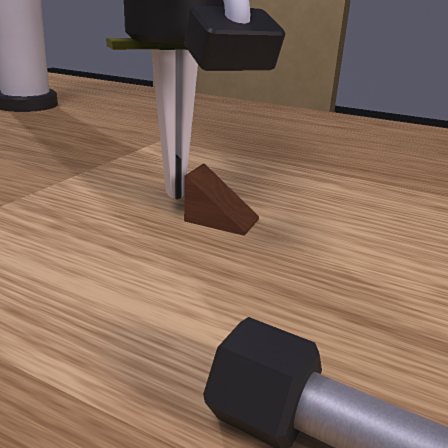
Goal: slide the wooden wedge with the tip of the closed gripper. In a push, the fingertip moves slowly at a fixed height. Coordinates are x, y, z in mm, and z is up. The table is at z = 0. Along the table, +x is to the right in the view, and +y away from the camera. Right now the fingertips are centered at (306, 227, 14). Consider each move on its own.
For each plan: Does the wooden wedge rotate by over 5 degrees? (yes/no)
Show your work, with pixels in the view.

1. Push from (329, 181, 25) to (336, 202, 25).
Center of mass: (214, 203)
Path: (199, 207) to (209, 197)
The line of the push goes through the center of mass.
That leaves almost no lever to turn it.
Answer: no

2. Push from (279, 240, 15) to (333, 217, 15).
Center of mass: (214, 203)
Path: (144, 187) to (206, 200)
The line of the push goes through the center of mass.
That leaves almost no lever to turn it.
Answer: no

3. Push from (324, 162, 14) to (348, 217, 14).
Center of mass: (214, 203)
Path: (191, 232) to (224, 203)
Looking along the push, its line passes 7 mm right of the center of mass.
Pushing on the right turns it counterclockwise.
Answer: yes

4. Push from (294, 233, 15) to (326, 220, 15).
Center of mass: (214, 203)
Path: (161, 191) to (198, 198)
The line of the push goes through the center of mass.
That leaves almost no lever to turn it.
Answer: no

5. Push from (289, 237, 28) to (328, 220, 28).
Center of mass: (214, 203)
Path: (155, 175) to (200, 184)
The line of the push goes through the center of mass.
That leaves almost no lever to turn it.
Answer: no
